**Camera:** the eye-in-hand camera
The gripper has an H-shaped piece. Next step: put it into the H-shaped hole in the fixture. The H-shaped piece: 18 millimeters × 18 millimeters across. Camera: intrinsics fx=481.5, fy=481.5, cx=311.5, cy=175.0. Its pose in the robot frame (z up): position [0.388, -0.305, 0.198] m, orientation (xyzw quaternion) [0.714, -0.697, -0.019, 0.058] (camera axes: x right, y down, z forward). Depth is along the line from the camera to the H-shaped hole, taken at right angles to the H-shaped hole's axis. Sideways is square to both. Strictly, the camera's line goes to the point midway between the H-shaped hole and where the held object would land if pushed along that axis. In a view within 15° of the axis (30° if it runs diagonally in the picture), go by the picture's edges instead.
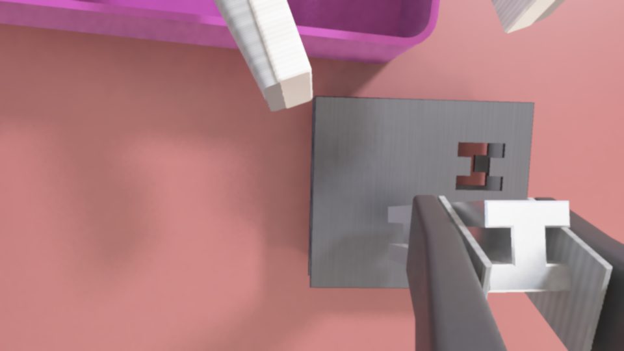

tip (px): [413, 232]
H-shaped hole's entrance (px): [480, 166]
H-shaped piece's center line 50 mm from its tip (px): [479, 240]
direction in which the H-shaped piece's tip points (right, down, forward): [-0.12, 0.08, 0.99]
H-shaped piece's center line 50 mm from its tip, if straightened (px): [467, 279]
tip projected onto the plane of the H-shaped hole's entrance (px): [401, 222]

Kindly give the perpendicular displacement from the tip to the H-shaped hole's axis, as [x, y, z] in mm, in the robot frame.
[22.1, -29.2, 0.0]

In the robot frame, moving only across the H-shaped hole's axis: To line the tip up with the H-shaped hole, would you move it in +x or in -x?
+x

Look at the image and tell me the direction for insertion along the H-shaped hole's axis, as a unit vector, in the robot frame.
[0.00, 0.00, -1.00]

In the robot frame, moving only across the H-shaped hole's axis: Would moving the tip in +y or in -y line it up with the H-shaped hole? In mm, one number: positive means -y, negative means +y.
29

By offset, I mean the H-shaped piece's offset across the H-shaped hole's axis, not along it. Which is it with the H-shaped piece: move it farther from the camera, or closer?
Move it farther from the camera, 18 mm.

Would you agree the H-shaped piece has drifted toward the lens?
Yes

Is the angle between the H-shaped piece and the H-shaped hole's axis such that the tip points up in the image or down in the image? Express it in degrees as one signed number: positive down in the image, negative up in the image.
12

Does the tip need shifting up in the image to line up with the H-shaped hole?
yes

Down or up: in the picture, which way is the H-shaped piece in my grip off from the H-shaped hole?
down
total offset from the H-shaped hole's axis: 37 mm
